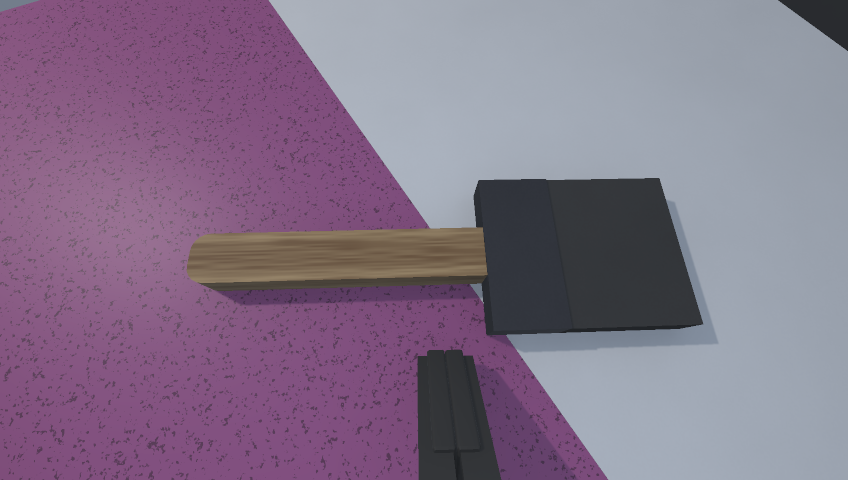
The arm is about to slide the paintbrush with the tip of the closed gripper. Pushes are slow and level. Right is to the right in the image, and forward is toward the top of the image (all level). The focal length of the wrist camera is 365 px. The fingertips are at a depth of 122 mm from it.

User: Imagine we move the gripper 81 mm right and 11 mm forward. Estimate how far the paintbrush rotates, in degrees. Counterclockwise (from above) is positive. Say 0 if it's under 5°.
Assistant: 0
